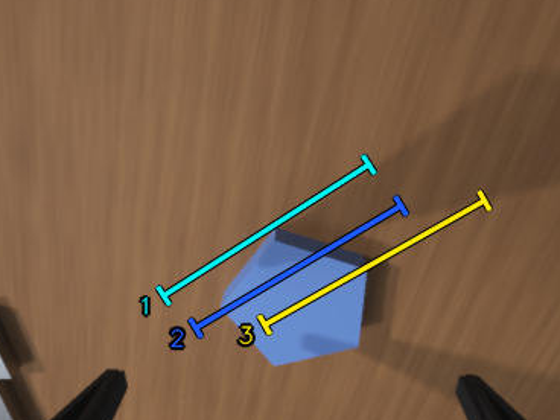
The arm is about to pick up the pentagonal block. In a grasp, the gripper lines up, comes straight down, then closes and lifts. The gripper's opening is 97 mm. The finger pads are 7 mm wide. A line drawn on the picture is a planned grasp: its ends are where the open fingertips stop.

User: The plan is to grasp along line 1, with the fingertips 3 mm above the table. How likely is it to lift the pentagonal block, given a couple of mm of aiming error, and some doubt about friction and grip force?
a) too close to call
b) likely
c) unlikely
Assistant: c
